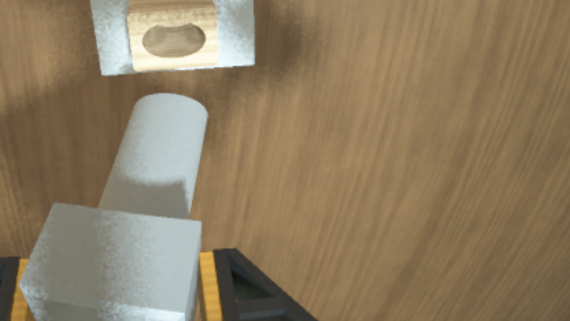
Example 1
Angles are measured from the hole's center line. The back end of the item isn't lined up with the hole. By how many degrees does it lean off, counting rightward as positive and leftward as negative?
-10°
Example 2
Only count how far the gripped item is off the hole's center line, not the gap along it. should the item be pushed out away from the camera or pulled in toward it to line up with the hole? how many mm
pulled in toward the camera, 3.2 mm
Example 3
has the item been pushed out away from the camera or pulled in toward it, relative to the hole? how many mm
pushed out away from the camera, 3.2 mm
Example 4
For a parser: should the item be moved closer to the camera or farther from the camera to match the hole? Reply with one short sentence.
It should be moved closer to the camera.
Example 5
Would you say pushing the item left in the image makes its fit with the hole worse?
Yes
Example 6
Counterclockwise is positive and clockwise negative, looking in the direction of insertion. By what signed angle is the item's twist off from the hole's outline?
-3°
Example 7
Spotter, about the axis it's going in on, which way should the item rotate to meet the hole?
Counterclockwise
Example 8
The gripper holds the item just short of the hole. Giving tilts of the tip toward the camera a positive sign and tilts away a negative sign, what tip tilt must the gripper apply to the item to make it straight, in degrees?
-5°
